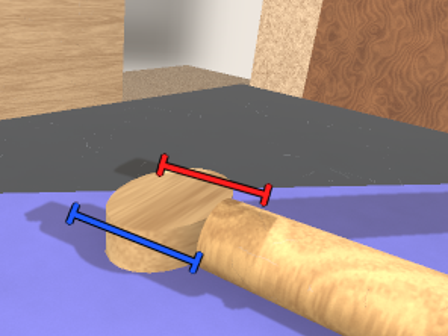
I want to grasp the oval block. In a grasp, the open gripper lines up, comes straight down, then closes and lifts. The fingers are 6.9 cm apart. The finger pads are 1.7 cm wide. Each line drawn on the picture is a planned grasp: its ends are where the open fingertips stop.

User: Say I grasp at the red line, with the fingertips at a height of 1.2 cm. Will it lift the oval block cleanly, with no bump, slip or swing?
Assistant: No.
